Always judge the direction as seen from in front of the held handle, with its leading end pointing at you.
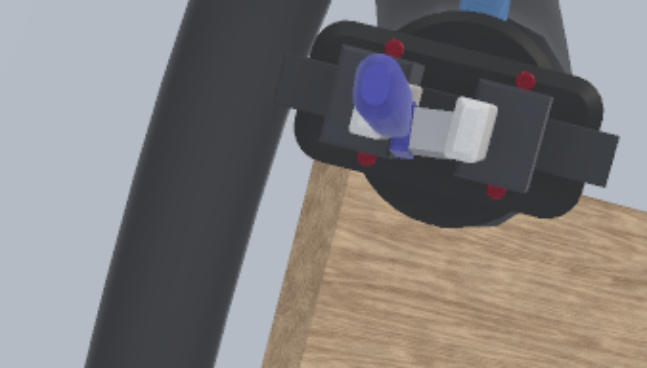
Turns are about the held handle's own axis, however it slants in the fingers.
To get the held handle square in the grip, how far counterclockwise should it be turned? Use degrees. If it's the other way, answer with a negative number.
-7

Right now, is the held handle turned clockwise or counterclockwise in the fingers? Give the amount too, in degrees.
counterclockwise, 7°
